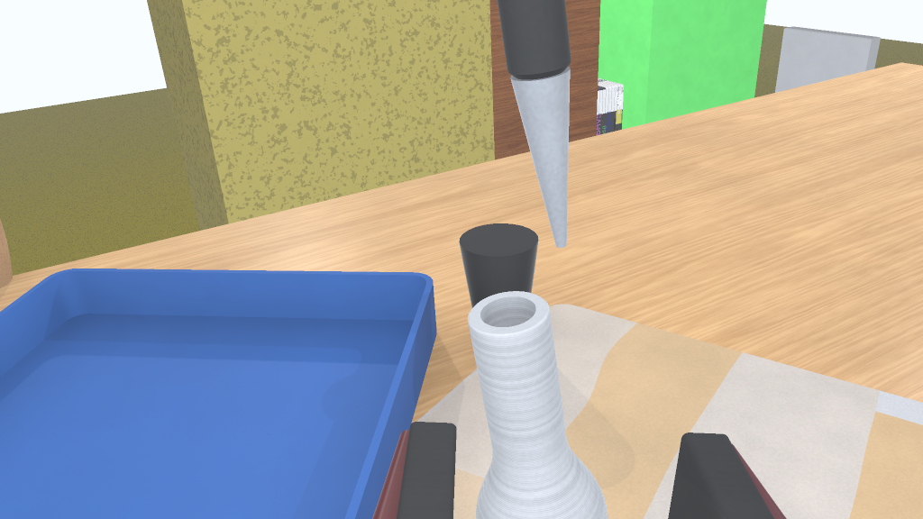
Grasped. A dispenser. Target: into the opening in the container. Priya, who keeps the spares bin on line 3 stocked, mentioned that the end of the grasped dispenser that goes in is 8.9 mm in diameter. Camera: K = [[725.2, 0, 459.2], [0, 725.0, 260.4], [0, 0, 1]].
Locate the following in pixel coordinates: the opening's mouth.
(508, 311)
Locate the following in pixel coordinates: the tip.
(561, 245)
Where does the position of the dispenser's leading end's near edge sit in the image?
(561, 247)
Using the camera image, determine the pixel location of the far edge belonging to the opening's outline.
(507, 297)
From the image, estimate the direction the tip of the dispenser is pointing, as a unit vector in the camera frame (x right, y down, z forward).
[0.17, 0.88, 0.44]
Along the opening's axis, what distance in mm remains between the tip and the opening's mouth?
10.8 mm
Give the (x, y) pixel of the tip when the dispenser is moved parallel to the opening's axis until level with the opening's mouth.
(567, 300)
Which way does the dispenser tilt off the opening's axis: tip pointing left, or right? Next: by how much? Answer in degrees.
0°
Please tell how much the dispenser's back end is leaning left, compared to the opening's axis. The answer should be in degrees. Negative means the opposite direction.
0
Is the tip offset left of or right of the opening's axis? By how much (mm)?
right, 10.5 mm
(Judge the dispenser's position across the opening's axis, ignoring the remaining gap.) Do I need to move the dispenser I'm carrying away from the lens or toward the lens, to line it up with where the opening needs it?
I need to move it toward the lens.
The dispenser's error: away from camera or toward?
Away from the camera.
